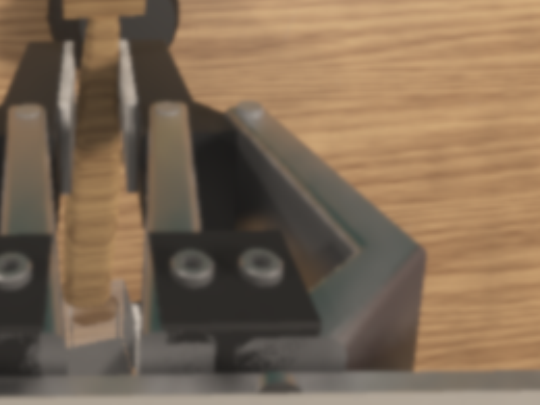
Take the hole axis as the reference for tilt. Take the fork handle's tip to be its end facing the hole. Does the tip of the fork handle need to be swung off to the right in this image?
Yes.

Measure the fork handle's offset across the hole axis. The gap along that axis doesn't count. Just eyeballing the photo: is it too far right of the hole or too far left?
It's too far left.

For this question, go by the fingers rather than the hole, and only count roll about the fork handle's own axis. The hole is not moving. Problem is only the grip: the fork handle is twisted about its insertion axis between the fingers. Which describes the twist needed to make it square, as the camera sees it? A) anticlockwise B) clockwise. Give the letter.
B

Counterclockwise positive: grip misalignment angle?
+8°

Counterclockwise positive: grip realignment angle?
-8°

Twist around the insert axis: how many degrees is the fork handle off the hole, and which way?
4°, clockwise
